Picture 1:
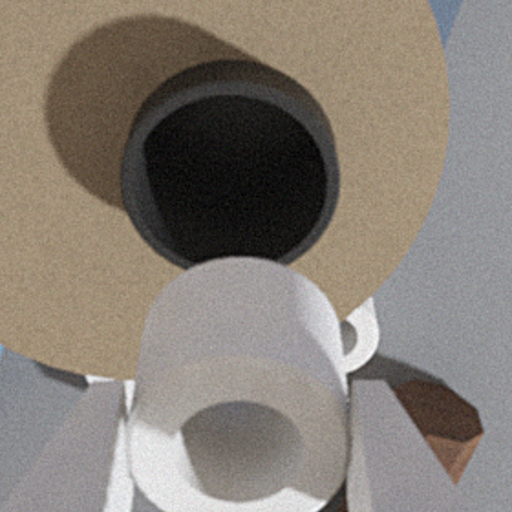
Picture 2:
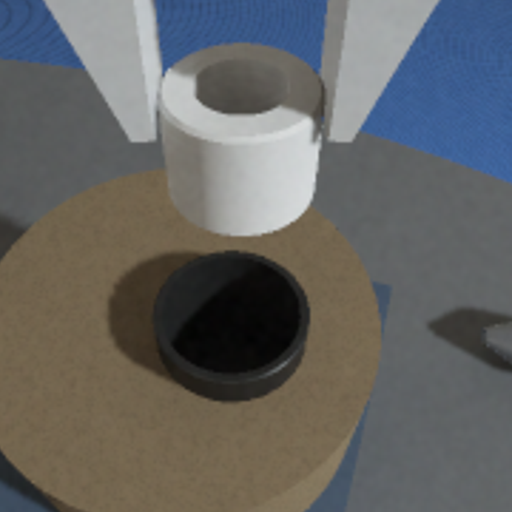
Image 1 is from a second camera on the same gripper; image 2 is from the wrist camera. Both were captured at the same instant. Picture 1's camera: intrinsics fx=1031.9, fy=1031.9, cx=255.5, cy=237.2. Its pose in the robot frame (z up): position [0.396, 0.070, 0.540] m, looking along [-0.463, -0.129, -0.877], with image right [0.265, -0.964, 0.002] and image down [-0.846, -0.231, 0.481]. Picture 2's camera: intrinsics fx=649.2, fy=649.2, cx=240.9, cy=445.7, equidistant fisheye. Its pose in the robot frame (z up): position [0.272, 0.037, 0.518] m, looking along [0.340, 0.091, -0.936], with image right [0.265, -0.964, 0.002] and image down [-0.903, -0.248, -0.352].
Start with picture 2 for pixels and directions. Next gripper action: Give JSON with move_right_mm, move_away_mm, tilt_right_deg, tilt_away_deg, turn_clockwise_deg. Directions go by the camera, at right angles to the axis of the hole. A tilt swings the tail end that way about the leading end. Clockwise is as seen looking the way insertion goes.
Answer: {"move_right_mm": -1.9, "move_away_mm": 0.7, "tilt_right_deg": 0, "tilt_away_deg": 0, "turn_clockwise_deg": 0}
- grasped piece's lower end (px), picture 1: [241, 343]
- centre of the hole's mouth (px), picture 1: [230, 186]
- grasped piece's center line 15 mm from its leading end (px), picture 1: [239, 435]
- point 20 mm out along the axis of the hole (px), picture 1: [227, 259]
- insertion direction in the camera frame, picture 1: [0.00, -0.48, 0.88]
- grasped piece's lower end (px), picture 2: [241, 180]
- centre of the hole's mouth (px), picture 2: [231, 311]
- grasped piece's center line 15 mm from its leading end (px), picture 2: [241, 101]
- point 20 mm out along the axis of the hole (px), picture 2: [229, 247]
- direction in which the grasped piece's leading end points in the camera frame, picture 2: [0.00, 0.35, 0.94]
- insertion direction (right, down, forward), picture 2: [0.00, 0.35, 0.94]
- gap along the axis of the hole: 36.5 mm
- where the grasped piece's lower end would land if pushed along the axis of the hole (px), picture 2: [240, 314]
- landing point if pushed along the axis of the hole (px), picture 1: [244, 190]

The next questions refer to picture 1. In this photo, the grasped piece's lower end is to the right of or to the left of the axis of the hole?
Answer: right

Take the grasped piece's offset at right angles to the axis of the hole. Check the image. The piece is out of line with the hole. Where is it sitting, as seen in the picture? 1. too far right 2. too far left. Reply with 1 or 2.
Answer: 1

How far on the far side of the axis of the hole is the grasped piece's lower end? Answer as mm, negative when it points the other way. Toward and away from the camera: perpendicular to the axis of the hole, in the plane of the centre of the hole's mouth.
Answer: +0.6

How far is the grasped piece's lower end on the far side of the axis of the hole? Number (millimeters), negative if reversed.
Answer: +0.6
